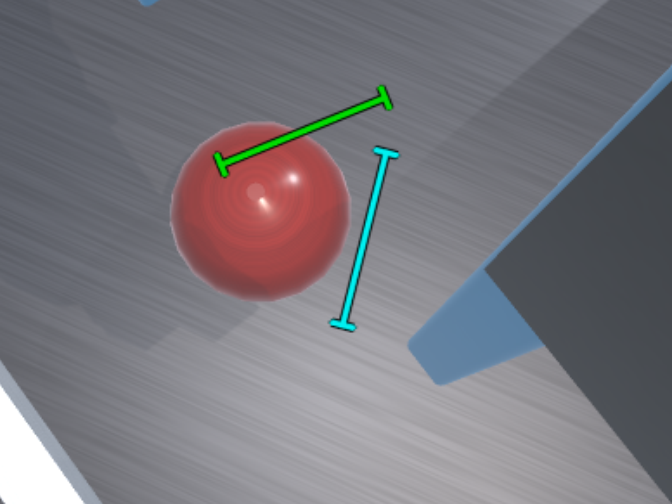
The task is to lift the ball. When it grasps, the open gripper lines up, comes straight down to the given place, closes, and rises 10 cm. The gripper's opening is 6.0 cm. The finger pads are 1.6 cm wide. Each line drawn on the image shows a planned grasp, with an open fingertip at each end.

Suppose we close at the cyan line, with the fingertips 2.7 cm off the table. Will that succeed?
No.
